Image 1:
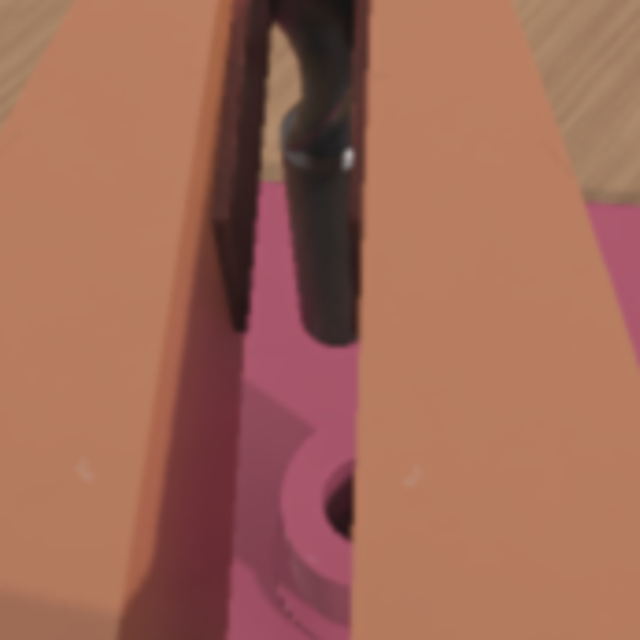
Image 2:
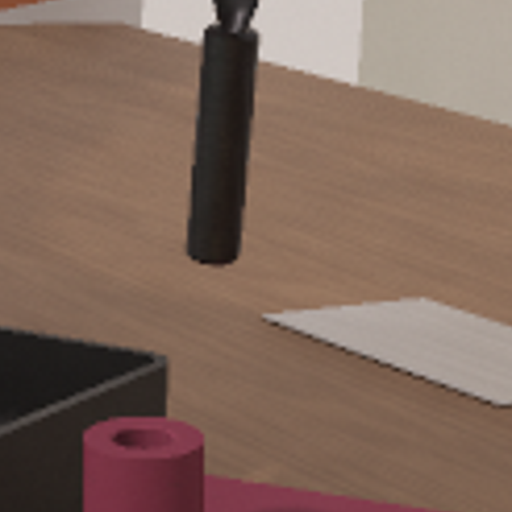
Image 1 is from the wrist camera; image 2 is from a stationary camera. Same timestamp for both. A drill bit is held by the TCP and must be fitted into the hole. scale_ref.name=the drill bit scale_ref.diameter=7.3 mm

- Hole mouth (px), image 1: x=362, y=498
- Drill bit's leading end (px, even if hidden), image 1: x=338, y=314
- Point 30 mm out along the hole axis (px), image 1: x=358, y=393
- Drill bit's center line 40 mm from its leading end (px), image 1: x=320, y=60
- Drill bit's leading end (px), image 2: x=212, y=258
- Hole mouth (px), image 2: x=143, y=437
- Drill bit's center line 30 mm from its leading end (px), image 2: x=231, y=37
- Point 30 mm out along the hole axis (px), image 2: x=145, y=228
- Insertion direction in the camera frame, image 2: [-0.01, 0.91, 0.41]
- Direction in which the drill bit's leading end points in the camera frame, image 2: [-0.08, 0.91, 0.41]
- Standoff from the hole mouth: 26.1 mm
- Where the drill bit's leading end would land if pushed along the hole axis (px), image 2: x=208, y=440
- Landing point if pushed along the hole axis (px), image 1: x=344, y=412
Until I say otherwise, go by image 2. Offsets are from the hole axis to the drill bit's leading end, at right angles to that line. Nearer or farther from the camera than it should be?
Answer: nearer
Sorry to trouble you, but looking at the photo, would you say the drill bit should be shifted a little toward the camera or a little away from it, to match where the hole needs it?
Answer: away
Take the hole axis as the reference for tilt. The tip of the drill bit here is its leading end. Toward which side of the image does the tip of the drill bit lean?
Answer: Left
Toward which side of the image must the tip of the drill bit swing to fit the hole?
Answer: Right
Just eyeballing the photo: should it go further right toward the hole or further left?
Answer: It should go further left.
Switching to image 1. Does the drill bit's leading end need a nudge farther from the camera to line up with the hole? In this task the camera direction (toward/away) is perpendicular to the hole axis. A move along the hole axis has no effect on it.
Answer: No
